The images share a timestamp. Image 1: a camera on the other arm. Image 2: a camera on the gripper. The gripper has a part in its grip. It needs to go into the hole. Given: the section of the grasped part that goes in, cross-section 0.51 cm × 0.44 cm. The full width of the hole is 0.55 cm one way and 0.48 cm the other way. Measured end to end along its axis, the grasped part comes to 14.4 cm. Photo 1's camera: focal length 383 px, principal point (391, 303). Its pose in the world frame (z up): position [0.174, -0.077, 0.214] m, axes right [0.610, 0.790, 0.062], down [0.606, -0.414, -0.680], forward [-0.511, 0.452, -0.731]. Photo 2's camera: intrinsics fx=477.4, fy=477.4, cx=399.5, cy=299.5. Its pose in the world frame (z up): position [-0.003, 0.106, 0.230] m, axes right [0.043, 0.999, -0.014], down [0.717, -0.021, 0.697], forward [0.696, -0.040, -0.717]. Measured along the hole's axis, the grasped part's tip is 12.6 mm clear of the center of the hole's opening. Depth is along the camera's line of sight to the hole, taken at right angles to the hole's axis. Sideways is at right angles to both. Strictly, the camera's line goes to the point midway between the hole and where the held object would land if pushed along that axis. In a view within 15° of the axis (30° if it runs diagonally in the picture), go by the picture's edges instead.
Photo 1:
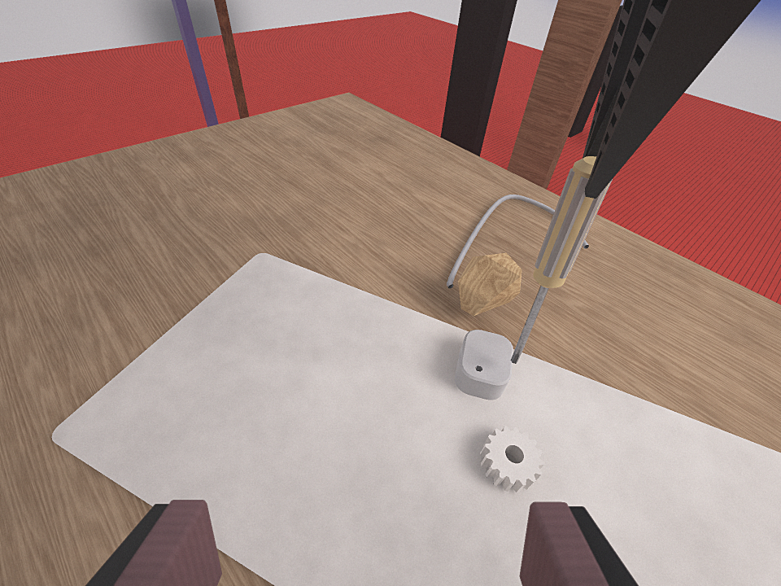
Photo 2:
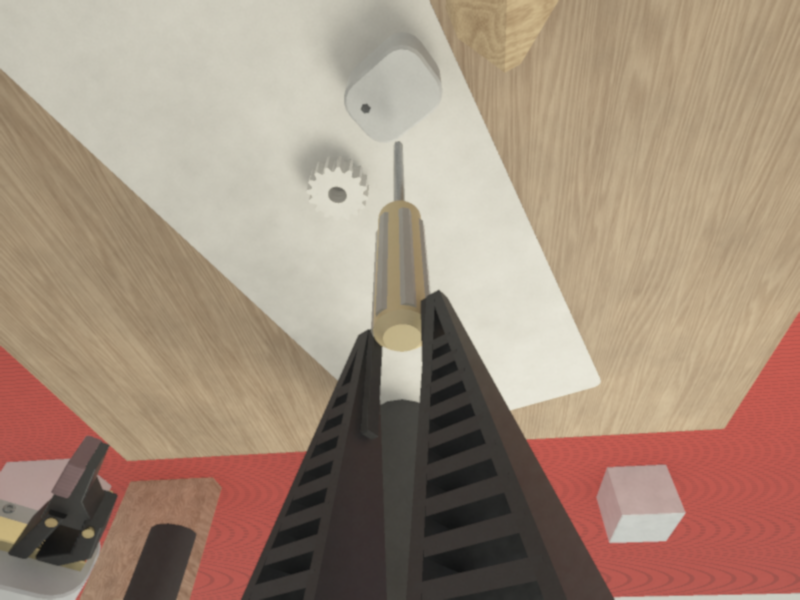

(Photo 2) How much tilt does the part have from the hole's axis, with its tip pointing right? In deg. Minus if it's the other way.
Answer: -1
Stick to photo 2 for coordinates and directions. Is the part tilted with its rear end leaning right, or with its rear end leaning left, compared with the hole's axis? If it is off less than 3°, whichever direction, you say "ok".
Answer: ok
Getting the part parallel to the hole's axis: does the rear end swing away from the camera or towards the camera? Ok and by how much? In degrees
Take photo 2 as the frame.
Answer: Away, 4°
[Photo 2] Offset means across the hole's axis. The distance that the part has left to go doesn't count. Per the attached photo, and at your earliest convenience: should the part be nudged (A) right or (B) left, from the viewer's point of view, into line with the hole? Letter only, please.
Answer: B
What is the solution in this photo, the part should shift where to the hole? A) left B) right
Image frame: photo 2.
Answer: A
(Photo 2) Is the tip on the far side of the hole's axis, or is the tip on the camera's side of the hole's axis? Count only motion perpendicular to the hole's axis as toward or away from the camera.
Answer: Far side
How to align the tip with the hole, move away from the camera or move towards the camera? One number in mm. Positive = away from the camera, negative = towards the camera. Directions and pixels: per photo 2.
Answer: -12
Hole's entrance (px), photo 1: (478, 368)
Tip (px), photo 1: (514, 361)
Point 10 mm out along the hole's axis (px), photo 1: (482, 360)
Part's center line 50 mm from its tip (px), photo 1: (535, 310)
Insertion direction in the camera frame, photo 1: [-0.06, 0.68, 0.73]
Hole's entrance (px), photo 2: (365, 108)
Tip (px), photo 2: (398, 145)
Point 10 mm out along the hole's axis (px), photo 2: (364, 116)
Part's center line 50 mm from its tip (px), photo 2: (399, 189)
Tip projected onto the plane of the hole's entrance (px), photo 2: (398, 134)
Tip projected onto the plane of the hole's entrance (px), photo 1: (508, 371)
